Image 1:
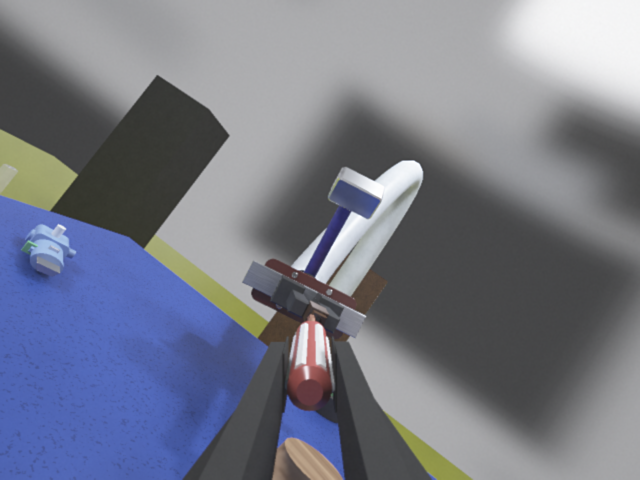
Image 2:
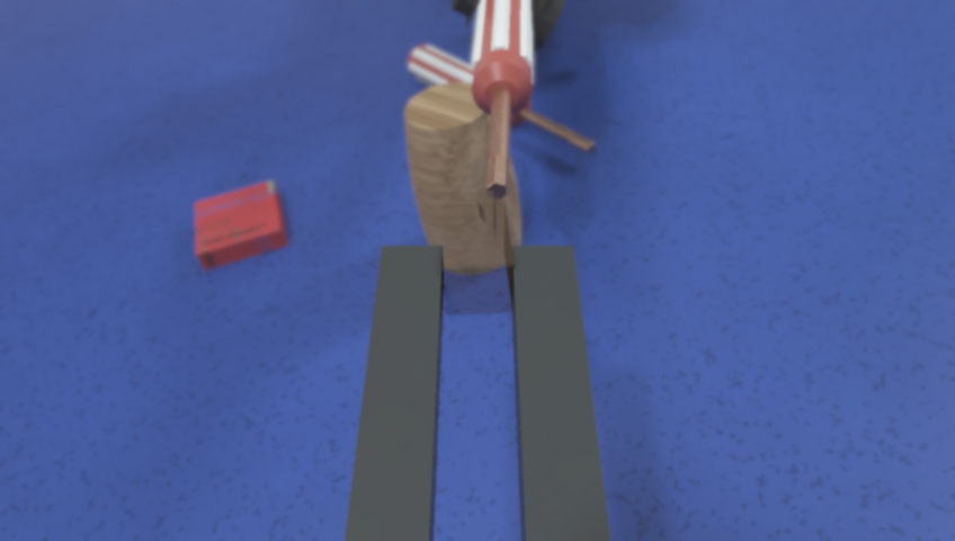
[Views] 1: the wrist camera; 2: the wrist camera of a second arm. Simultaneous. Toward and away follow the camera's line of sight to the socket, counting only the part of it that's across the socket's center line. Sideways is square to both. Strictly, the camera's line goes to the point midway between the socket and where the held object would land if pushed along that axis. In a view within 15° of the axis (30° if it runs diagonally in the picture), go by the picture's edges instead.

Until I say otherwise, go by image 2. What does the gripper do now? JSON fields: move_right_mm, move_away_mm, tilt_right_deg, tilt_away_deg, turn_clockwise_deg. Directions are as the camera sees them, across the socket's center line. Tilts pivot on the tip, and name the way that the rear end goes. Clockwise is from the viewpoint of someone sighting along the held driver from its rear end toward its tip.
{"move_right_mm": -5.2, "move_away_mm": 0.2, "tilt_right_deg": -6, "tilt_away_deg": -1, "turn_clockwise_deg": 16}
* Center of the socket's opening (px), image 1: (317, 321)
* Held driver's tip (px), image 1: (311, 317)
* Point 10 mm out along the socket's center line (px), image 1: (319, 325)
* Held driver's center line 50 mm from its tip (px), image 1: (310, 339)
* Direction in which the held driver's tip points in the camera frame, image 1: [-0.02, -0.01, 1.00]
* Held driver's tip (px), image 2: (496, 191)
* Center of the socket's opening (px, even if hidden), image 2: (471, 208)
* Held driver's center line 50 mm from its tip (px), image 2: (502, 76)
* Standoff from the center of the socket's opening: 4.5 mm
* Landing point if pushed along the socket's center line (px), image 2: (498, 204)
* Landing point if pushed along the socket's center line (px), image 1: (310, 316)
